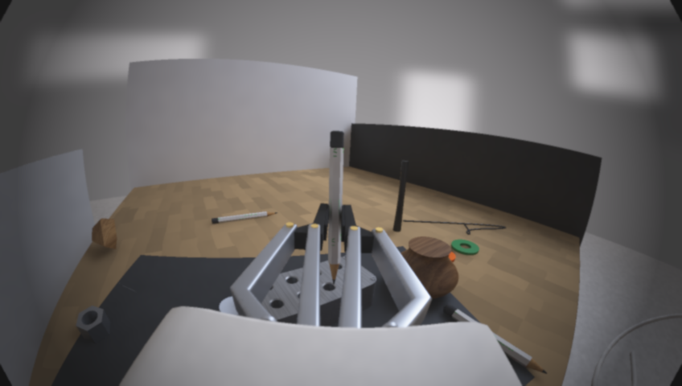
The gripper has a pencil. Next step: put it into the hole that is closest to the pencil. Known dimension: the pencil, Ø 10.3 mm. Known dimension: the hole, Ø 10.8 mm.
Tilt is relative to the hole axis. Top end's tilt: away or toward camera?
away
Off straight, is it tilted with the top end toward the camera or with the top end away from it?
Top away
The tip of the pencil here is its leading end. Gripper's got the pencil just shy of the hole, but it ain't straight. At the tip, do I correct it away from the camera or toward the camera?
Away
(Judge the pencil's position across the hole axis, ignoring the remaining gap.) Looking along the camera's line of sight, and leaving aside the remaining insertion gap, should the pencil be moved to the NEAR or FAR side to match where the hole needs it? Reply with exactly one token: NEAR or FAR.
FAR
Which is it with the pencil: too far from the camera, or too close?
Too close to the camera, 4.3 mm.
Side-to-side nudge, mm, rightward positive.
-4.1 mm
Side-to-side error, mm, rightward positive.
4.1 mm
